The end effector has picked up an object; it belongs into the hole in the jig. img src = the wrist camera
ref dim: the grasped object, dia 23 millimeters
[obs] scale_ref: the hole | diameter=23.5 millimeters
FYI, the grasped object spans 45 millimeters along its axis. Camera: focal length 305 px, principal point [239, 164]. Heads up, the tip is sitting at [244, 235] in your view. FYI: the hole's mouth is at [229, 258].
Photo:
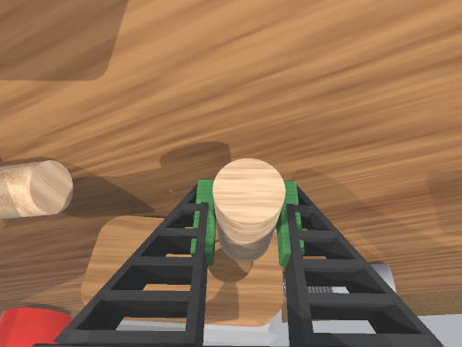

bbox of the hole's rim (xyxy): [206, 236, 253, 282]
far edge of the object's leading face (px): [249, 211]
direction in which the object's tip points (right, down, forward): [-0.02, 0.52, 0.85]
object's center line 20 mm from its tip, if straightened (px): [249, 214]
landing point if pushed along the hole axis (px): [240, 254]
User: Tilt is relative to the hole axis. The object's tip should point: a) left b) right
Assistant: a
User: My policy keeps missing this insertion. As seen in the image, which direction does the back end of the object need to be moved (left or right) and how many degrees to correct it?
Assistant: Right, 3 degrees
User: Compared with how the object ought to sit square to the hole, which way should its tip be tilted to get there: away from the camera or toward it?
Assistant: Toward it
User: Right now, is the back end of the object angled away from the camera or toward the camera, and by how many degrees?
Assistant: Toward the camera, 6 degrees
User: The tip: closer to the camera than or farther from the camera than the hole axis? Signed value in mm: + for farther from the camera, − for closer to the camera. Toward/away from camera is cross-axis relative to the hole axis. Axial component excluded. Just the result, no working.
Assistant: 3
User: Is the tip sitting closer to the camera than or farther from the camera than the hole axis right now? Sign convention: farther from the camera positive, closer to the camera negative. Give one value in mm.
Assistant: 3
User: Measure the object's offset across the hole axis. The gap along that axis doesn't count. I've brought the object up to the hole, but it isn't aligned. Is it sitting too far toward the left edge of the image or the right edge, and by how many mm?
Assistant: The right edge, 5 mm
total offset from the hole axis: 6 mm
